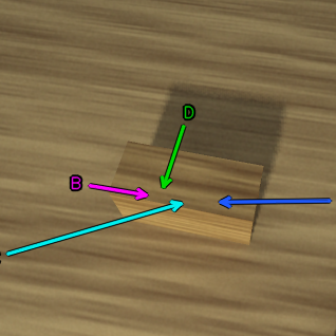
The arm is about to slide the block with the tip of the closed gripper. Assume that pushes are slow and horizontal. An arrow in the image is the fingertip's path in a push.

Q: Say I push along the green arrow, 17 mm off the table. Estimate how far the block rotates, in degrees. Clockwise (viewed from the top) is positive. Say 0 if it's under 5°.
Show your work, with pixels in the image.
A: The push goes from (183, 126) to (163, 186).
In the image, it goes mostly down.
The center of mass is at (190, 194).
The push's line passes left of the center of mass.
Pushing down, left of the center of mass, turns it counterclockwise.
Answer: -32
